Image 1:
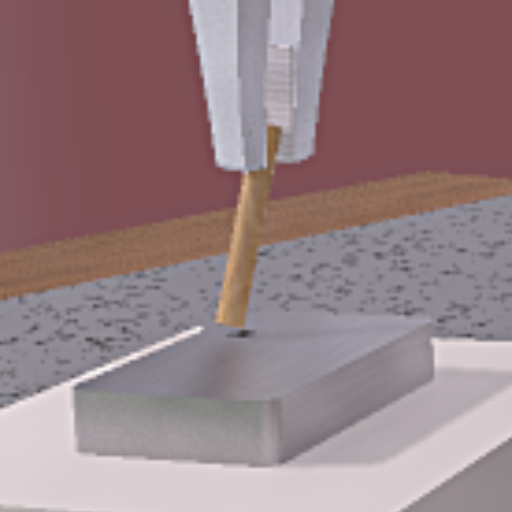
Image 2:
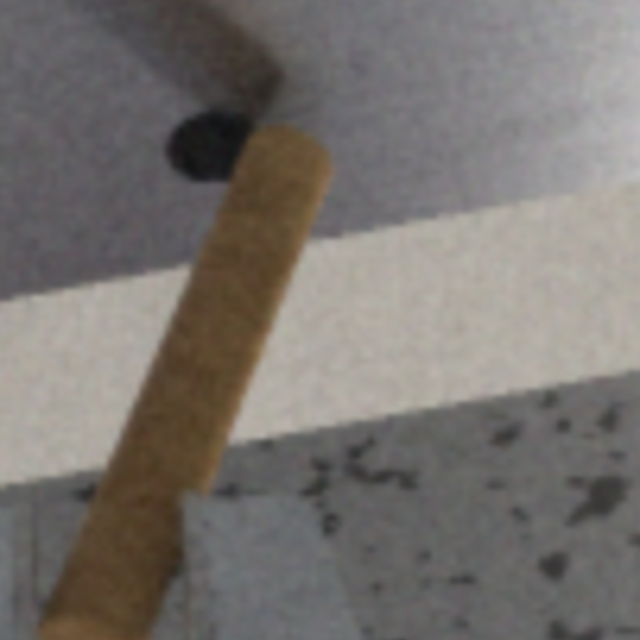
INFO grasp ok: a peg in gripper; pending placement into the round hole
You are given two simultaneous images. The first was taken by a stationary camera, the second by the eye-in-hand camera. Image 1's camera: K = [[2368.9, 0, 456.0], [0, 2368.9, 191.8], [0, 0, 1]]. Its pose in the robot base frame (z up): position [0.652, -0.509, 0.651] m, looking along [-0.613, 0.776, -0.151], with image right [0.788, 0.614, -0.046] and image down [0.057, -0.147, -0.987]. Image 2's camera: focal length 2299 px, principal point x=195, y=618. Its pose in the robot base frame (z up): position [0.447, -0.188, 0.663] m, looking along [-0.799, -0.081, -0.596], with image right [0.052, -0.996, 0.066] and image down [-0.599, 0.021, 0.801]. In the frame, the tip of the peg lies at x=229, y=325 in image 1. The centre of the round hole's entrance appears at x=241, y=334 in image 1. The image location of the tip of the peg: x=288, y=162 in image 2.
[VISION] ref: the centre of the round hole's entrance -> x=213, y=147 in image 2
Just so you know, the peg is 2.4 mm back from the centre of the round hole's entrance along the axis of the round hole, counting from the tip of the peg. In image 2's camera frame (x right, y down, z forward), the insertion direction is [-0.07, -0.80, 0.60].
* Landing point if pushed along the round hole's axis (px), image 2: x=284, y=133

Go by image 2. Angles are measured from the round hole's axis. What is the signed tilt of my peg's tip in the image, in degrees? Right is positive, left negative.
20°

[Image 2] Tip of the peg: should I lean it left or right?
Left.
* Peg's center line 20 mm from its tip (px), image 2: x=188, y=403
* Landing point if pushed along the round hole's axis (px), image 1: x=230, y=338
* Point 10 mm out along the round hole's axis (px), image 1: x=238, y=280
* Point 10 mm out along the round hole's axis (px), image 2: x=226, y=269

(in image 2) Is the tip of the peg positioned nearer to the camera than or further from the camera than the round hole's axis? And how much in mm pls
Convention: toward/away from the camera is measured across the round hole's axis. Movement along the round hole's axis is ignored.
0.4 mm nearer
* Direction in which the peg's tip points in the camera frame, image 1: [-0.18, 0.98, -0.12]
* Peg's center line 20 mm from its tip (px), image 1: x=250, y=217

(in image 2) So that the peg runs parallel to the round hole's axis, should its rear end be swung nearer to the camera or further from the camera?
Further

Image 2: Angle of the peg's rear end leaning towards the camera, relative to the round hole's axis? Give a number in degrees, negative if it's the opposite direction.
4

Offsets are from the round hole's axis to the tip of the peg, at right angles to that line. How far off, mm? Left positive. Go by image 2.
-4.1 mm

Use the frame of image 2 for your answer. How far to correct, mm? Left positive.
4.1 mm
